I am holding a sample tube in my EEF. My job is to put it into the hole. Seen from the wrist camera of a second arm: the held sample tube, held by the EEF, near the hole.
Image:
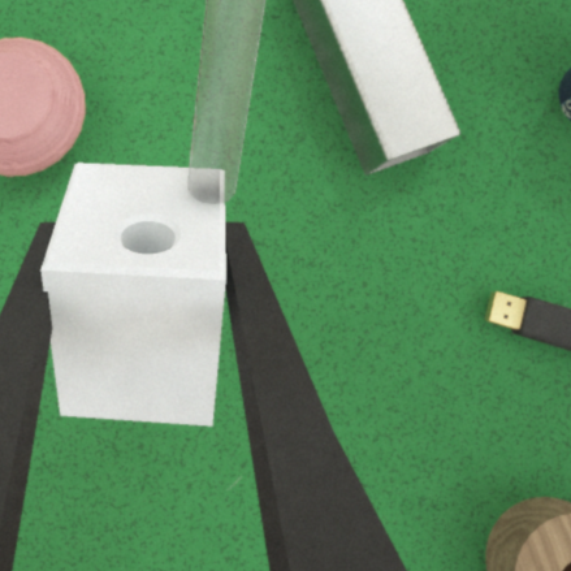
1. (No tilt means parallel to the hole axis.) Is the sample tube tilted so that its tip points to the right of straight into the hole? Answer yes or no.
no
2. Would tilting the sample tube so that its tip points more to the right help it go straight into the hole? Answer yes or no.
yes
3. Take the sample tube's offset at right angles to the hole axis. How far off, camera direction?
13.9 mm too far from the camera.
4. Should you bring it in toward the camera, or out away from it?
In toward the camera
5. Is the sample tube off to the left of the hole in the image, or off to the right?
It's off to the right.
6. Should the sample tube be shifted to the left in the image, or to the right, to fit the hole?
It should be shifted to the left.
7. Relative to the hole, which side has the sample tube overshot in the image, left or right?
Right
